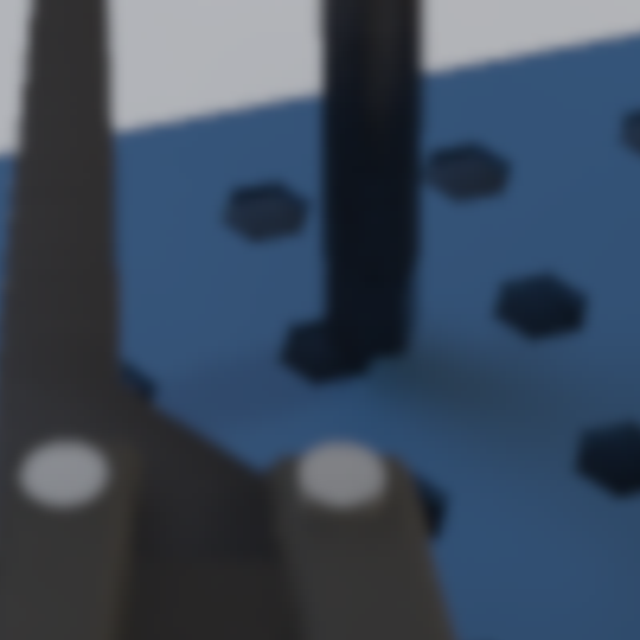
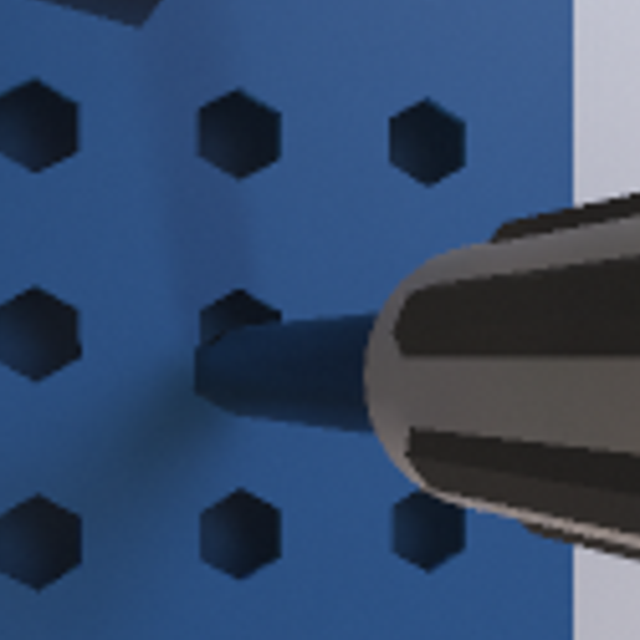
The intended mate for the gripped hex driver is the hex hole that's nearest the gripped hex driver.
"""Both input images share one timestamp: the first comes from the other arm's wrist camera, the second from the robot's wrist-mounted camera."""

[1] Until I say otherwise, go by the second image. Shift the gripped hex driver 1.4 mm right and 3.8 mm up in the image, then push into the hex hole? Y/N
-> No. Swing the gripped hex driver's tail end 3° left, pivoting on its tip. Then make that move, and guide it straight in.
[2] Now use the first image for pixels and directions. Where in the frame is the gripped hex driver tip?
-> [370, 336]
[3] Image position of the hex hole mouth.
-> [326, 349]
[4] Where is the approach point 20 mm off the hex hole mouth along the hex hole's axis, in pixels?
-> [328, 189]
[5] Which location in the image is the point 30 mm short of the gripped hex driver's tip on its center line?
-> [371, 74]
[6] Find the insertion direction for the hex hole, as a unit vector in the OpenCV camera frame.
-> [0.06, 0.77, 0.64]
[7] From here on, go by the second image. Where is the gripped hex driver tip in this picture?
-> [230, 370]
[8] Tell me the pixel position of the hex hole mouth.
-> [240, 334]
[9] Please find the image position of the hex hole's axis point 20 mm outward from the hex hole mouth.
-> [277, 331]
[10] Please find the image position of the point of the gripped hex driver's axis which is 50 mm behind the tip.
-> [373, 373]
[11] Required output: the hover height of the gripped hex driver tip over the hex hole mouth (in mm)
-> 2.0 mm
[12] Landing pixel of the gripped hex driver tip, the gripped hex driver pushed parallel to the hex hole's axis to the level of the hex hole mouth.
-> [227, 370]
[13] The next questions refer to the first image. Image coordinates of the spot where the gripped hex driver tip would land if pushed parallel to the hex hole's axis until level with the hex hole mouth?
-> [370, 351]
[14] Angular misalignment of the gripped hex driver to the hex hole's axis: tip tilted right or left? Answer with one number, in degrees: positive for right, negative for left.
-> 1
